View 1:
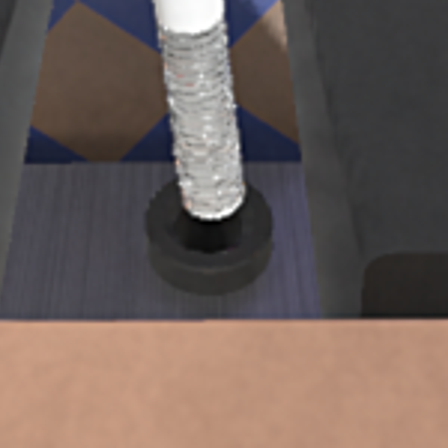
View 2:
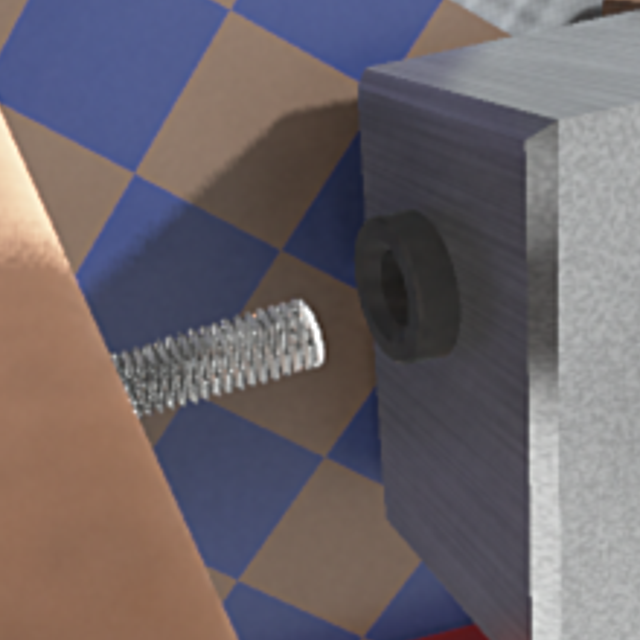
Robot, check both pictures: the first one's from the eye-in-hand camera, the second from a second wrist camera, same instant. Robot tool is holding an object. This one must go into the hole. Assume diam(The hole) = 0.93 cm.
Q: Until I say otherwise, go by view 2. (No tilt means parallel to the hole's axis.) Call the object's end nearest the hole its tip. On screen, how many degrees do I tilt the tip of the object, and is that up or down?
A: 5°, down
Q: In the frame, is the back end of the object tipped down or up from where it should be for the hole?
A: down
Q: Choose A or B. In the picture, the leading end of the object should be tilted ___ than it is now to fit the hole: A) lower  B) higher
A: A
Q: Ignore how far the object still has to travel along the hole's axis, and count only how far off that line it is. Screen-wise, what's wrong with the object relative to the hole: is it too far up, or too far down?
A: It's too far down on the screen.
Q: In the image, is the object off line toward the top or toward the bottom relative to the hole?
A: Toward the bottom
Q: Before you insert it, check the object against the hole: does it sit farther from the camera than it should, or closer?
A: Closer
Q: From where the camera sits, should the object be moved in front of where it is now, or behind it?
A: behind
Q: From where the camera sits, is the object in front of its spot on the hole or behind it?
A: in front
